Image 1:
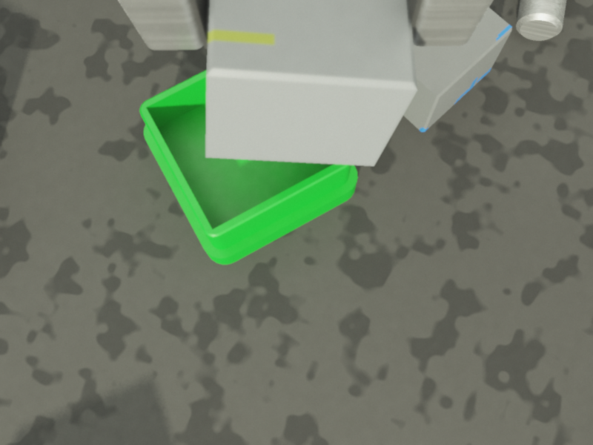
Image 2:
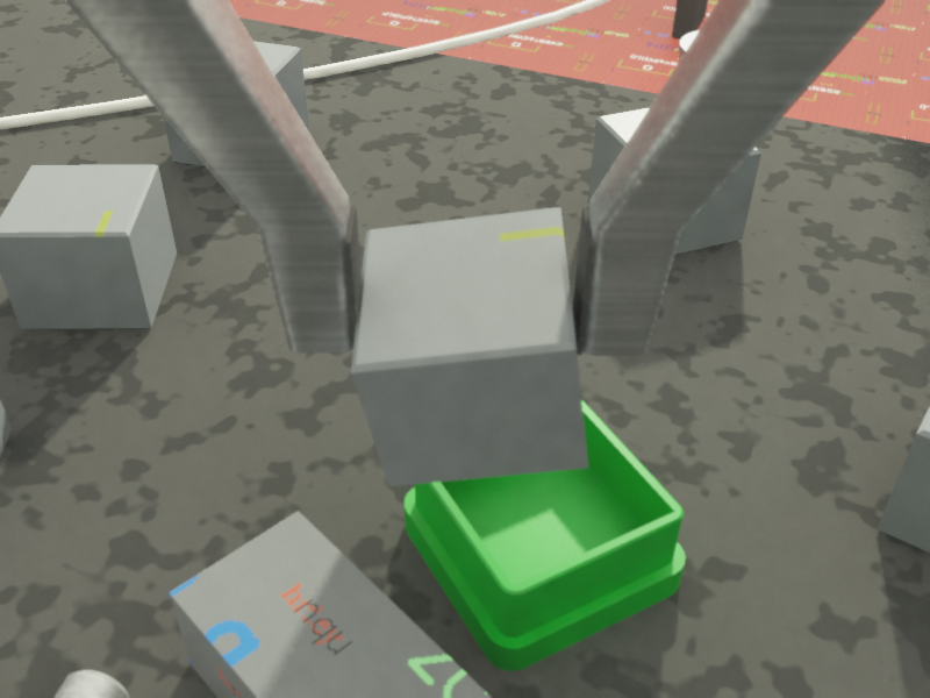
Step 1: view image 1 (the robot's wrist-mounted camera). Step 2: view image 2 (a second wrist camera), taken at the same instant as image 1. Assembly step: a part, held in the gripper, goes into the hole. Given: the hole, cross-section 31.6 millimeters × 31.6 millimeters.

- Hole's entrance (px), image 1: (244, 132)
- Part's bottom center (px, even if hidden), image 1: (290, 90)
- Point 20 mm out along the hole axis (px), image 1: (233, 88)
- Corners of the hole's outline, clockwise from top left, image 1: (145, 107), (273, 42), (345, 158), (212, 229)
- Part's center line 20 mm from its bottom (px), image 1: (306, 22)
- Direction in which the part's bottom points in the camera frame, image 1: [-0.13, 0.35, 0.93]
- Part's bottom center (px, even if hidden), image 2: (486, 405)
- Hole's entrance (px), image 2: (545, 482)
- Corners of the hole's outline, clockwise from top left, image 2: (421, 455), (571, 397), (675, 511), (513, 585)
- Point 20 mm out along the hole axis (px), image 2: (552, 397)
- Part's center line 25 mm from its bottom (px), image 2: (463, 290)
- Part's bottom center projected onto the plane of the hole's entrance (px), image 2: (484, 483)
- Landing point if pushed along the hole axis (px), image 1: (292, 130)

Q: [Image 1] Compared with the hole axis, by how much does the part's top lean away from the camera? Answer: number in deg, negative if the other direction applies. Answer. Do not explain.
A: 4

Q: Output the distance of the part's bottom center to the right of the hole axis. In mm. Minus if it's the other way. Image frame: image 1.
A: 10.4

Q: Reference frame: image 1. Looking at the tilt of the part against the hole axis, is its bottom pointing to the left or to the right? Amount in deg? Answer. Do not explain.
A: Left, 10°

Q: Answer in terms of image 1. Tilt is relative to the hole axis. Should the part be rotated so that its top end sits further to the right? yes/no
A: no

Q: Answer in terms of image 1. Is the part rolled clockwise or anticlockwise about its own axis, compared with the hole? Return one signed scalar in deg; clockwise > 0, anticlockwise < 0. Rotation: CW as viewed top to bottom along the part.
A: 29

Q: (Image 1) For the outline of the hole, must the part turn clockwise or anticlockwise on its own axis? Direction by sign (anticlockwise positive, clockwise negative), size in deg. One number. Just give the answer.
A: 29

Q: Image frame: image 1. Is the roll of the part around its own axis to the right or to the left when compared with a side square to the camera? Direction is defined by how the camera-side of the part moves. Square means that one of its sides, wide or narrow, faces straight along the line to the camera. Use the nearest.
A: Right

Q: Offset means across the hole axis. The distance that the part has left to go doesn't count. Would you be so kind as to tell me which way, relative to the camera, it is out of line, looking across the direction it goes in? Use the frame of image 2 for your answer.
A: Toward the camera

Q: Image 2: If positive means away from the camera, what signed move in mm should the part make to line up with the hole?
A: +1.0 mm
